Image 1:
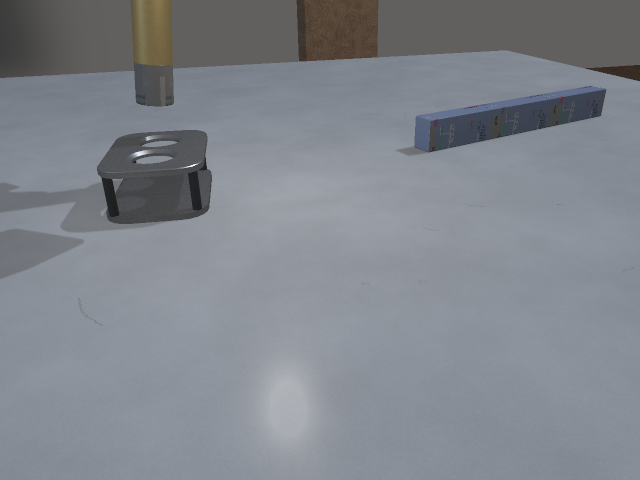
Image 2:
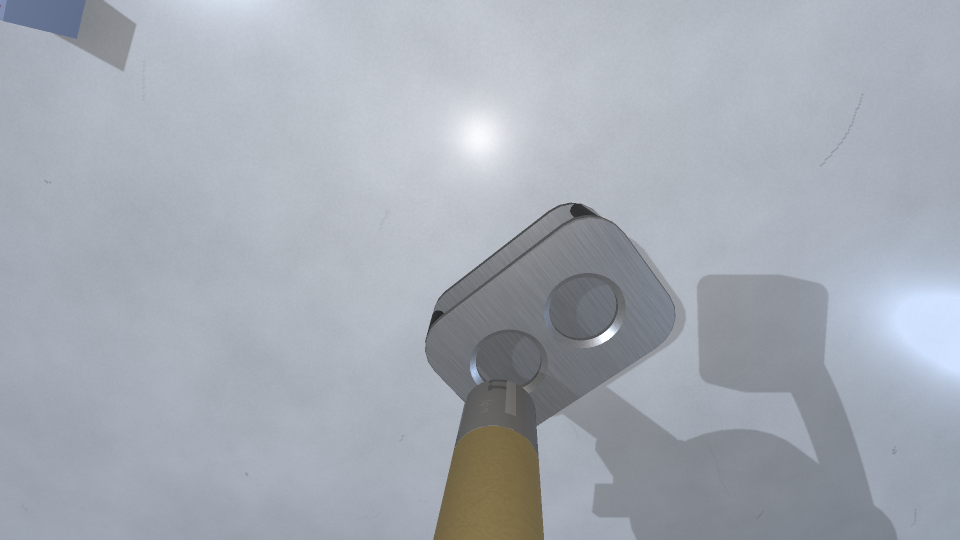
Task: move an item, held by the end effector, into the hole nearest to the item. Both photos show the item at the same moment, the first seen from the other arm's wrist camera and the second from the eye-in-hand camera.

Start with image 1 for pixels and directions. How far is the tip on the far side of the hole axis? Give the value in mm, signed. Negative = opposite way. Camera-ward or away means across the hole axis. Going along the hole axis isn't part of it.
5.0

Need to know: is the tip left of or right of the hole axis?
right

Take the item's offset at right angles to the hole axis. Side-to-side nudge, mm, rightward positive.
-0.9 mm

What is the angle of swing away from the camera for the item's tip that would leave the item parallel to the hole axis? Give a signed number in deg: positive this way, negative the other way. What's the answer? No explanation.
1

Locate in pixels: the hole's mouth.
(159, 140)

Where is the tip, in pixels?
(155, 103)

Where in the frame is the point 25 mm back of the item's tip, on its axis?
(153, 57)

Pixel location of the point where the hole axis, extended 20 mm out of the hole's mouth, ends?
(153, 105)

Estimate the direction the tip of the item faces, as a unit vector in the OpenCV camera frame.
[-0.08, 0.91, 0.40]

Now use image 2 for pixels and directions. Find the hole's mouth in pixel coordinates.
(508, 364)

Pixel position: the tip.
(499, 411)

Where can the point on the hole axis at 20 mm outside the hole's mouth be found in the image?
(513, 401)

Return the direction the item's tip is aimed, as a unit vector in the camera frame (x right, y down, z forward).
[0.09, -0.24, 0.97]

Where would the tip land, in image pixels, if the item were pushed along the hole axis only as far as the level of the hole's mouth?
(496, 372)

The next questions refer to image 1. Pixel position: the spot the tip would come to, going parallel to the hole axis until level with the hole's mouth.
(160, 138)

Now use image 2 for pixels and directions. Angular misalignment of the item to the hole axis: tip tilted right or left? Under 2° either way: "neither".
right

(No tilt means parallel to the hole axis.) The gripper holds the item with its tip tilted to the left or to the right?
The tip is tilted to the right.

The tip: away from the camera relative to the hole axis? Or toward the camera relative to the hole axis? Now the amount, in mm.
away, 2.7 mm

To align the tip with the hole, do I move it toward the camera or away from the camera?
toward
